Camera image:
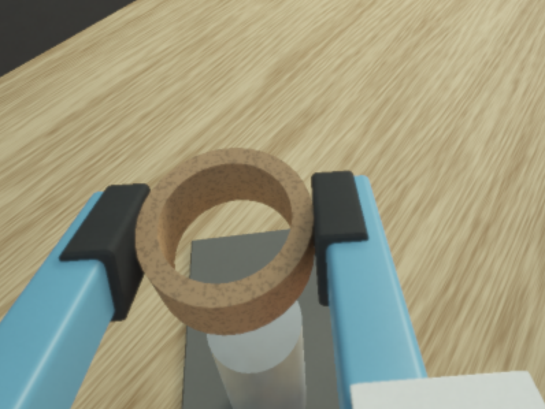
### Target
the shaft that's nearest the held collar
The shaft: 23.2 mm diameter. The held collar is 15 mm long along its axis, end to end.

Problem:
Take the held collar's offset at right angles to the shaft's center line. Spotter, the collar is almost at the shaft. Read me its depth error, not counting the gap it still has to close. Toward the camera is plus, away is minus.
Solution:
-3.2 mm

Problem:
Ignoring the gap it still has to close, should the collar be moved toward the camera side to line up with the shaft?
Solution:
Yes

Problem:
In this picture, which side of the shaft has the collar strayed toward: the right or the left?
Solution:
It has strayed toward the left.

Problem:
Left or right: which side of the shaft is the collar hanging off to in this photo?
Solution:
left

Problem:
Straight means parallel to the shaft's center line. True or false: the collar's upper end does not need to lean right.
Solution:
false

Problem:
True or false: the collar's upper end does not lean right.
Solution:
true

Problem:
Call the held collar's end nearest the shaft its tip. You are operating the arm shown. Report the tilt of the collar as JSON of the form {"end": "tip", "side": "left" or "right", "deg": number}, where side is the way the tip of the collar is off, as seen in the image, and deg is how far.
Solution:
{"end": "tip", "side": "right", "deg": 2}

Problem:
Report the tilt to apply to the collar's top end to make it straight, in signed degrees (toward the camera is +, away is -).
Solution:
-4°

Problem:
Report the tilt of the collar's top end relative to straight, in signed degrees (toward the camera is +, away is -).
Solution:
+4°

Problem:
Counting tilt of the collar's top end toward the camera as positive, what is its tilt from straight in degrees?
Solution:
4°
